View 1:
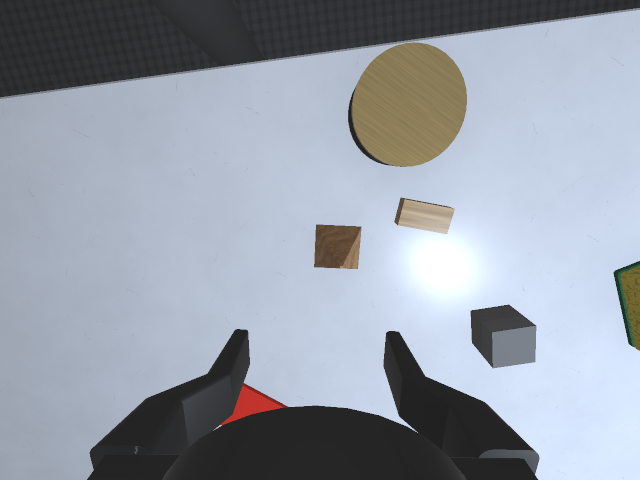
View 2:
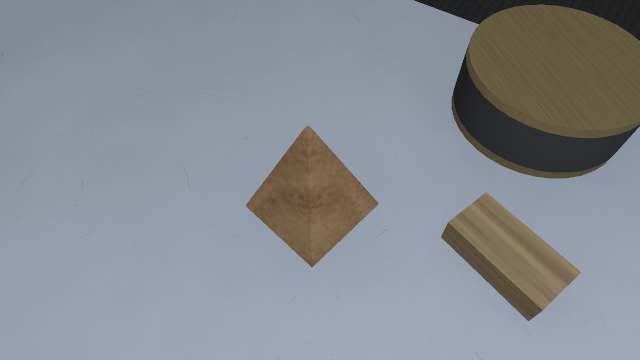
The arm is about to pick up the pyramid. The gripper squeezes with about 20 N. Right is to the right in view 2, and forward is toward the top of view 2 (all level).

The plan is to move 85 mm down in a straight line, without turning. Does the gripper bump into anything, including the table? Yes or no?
No
